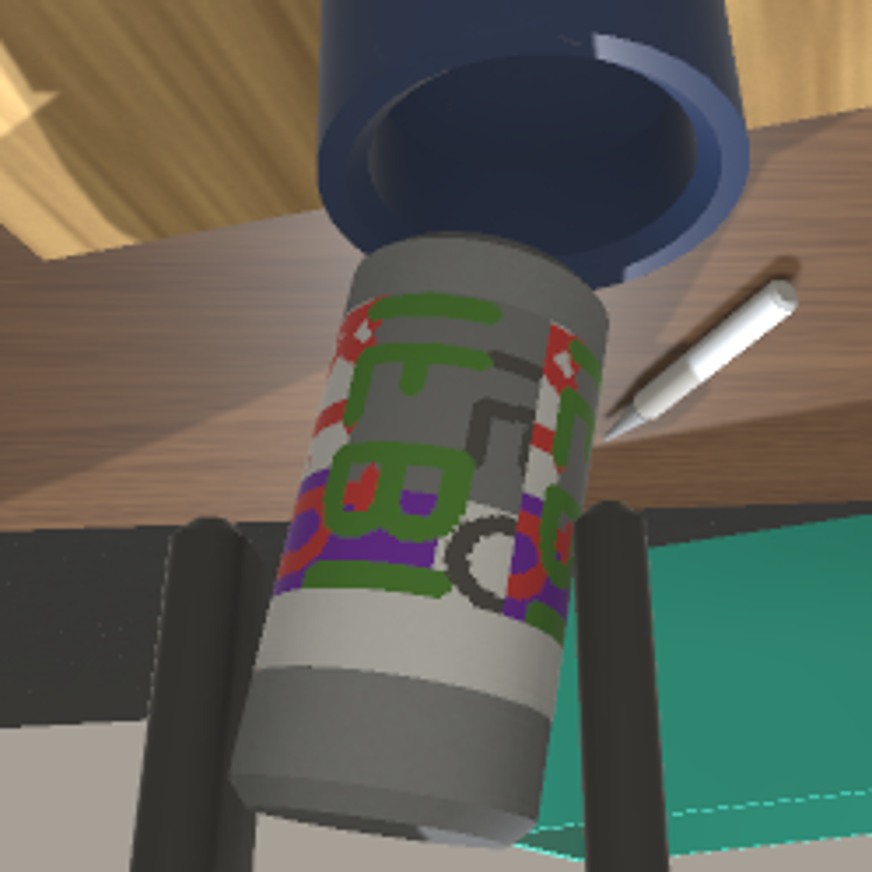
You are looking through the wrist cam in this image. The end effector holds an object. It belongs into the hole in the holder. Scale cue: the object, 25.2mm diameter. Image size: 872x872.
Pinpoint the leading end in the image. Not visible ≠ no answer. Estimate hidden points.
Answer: (484, 292)
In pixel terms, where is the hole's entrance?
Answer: (536, 186)
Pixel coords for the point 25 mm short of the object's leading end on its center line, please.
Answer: (437, 532)
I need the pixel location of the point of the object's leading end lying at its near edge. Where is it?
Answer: (478, 233)
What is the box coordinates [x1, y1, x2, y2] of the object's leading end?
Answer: [377, 231, 591, 343]
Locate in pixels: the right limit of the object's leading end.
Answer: (591, 306)
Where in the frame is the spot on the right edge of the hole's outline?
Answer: (699, 178)
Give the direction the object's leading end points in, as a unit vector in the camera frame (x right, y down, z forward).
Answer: [0.13, -0.90, 0.41]
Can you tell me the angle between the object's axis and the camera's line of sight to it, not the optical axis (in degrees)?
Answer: 61
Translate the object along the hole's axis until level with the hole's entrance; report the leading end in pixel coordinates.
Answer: (482, 249)
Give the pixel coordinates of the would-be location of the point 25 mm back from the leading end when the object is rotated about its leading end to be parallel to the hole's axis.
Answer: (496, 531)
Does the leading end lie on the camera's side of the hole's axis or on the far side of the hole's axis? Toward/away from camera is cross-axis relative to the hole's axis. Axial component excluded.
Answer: far side
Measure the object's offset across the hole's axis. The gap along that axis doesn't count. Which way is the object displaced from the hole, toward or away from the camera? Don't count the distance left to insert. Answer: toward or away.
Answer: away
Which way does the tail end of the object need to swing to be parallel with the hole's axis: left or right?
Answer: right
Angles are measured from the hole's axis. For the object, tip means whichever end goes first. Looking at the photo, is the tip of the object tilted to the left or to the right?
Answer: To the right.
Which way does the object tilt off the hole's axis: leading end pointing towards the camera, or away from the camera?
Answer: towards
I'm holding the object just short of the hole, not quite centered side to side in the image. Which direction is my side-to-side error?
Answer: Leftward.
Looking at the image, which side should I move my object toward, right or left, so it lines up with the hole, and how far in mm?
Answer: Right, 6 mm
